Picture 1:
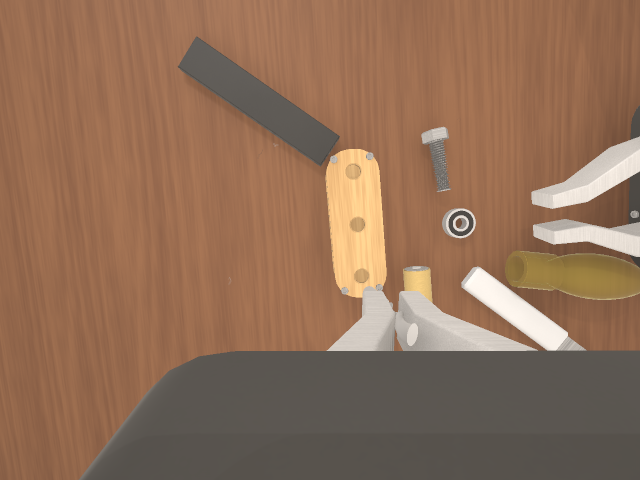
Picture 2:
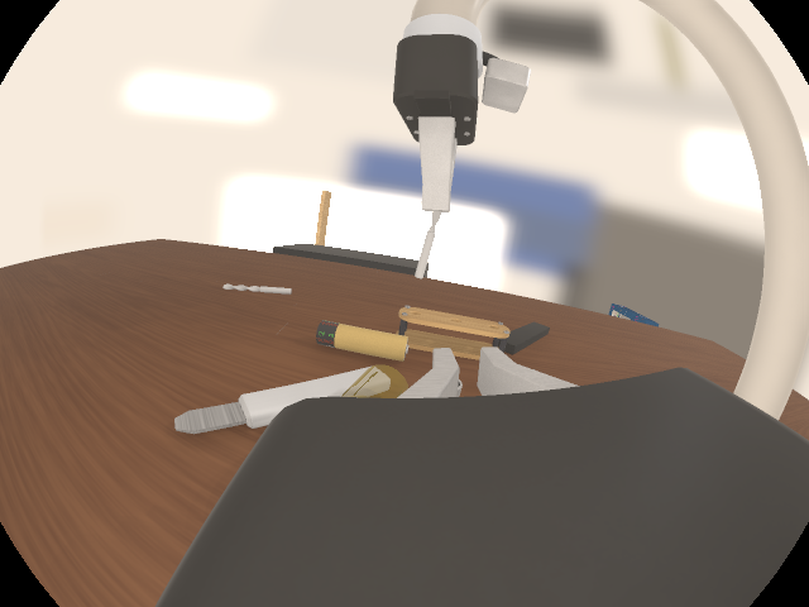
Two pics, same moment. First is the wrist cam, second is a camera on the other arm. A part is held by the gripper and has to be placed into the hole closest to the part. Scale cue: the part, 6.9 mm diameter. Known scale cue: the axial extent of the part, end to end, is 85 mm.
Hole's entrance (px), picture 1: (361, 276)
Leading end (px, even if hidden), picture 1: (369, 292)
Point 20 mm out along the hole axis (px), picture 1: (366, 283)
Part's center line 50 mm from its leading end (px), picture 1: (387, 310)
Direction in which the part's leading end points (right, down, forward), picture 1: [0.00, 0.01, 1.00]
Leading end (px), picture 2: (418, 277)
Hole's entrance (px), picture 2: (415, 313)
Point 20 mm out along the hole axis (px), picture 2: (419, 289)
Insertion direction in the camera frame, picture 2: [-0.15, 0.95, 0.26]
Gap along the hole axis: 29.6 mm
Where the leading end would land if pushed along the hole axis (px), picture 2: (412, 312)
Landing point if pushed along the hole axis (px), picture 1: (362, 280)
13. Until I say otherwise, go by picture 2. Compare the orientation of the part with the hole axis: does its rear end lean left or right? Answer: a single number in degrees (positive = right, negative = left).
6.3
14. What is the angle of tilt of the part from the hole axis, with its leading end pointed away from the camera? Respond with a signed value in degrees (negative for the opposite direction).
0.4
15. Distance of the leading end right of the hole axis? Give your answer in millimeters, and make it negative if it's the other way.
-2.6
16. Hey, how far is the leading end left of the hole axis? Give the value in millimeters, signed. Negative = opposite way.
2.6
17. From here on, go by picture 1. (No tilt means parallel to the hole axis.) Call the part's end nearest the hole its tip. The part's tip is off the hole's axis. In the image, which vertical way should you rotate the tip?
Up
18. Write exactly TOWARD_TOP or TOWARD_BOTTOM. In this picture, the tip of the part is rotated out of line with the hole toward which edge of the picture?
TOWARD_BOTTOM
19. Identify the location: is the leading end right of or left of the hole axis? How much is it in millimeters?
Right, 0.1 mm
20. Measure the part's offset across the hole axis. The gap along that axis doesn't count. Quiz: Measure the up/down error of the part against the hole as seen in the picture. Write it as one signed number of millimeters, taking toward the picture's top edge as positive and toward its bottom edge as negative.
-2.6 mm
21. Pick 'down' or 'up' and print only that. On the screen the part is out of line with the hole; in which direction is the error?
down
